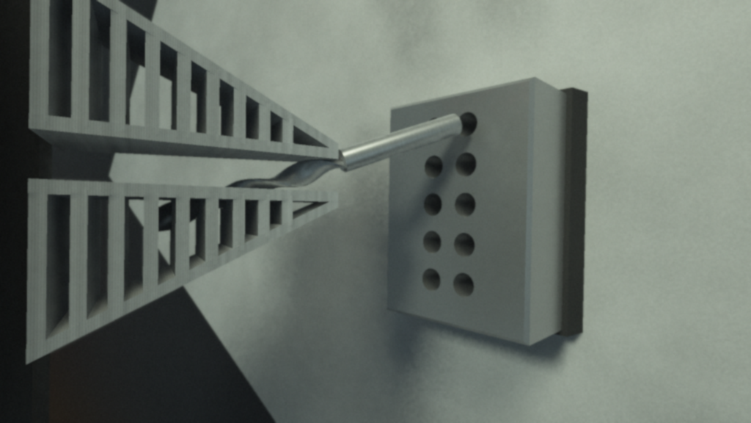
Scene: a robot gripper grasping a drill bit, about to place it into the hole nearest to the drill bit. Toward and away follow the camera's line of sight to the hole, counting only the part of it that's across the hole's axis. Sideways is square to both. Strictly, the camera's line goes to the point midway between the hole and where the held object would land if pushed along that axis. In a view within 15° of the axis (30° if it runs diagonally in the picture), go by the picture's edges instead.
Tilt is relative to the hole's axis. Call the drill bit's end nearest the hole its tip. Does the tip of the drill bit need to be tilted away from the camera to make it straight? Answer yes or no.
yes
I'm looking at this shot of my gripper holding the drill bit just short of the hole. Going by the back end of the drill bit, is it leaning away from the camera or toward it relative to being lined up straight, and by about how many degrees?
Away from the camera, 16°
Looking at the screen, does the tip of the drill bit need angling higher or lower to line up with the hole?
Lower
